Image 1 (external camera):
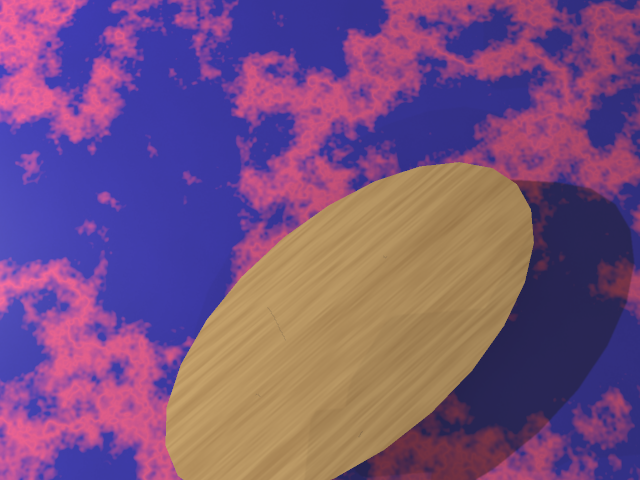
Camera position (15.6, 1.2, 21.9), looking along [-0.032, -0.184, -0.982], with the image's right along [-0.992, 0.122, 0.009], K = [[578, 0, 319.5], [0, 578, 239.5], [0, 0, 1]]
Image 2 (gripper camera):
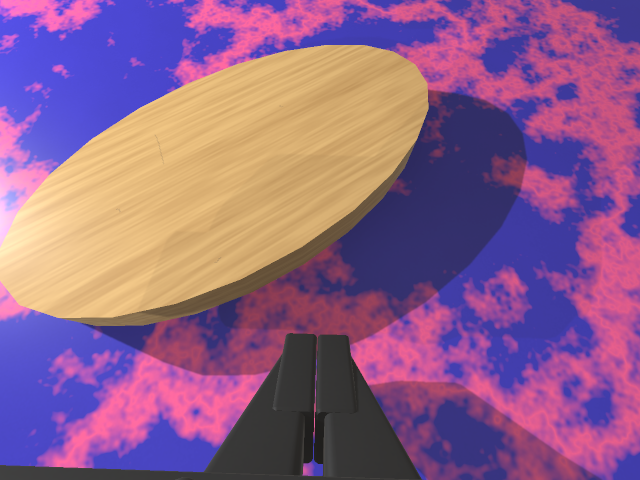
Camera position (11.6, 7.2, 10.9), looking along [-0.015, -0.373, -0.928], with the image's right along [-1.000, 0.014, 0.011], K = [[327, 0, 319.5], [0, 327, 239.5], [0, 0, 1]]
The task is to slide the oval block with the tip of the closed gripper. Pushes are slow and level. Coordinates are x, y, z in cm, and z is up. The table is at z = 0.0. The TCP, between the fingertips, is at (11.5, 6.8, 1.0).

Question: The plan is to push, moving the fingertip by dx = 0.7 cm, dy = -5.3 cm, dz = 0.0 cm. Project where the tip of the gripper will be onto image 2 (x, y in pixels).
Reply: (295, 193)

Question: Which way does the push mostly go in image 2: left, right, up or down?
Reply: up

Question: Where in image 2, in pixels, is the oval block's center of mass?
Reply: (244, 170)

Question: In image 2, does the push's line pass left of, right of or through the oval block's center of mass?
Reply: Right of it

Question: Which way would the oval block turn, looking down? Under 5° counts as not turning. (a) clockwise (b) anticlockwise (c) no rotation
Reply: b

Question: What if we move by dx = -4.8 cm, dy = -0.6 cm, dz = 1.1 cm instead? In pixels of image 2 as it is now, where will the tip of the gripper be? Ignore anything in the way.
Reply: (496, 326)

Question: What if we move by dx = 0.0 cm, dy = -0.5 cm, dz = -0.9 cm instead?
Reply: (316, 339)
